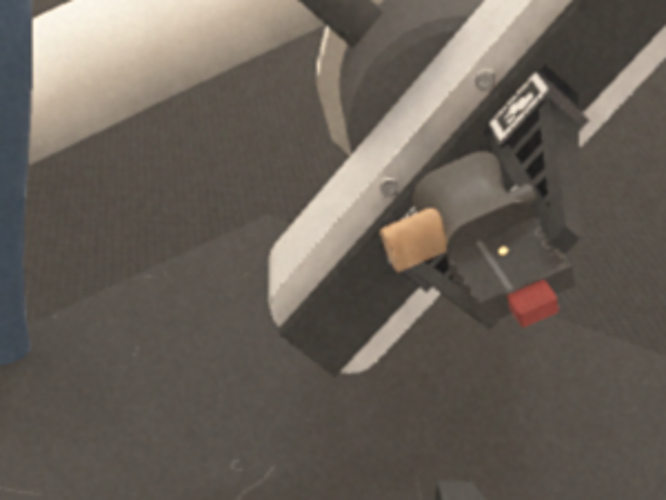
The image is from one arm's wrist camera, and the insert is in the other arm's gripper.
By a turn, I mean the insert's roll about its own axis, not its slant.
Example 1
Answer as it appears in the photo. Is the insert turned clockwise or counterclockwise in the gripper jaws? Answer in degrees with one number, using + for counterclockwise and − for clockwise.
-30

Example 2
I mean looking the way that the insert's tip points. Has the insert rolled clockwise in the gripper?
No

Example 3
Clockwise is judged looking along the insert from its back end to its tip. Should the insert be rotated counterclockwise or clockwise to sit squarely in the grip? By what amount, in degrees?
Clockwise, 30°

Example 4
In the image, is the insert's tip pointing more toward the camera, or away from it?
Toward
